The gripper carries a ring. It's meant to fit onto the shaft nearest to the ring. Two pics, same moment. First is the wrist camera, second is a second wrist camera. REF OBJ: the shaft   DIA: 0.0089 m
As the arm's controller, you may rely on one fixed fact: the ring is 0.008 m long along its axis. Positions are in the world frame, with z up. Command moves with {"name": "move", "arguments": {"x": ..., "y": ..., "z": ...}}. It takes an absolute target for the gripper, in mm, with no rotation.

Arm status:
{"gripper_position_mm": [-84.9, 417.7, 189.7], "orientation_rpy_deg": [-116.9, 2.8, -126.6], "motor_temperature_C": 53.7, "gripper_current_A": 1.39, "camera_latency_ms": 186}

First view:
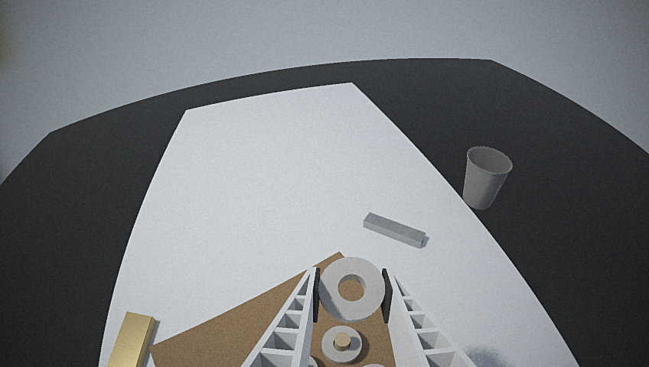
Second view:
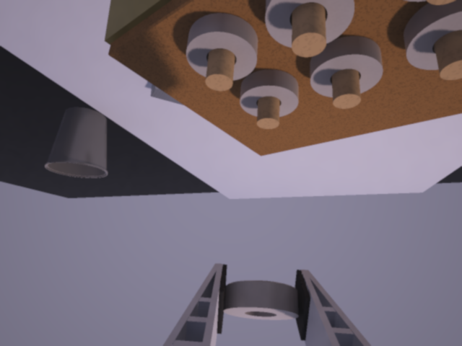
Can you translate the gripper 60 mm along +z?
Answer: {"name": "move", "arguments": {"x": -84.9, "y": 417.7, "z": 249.7}}
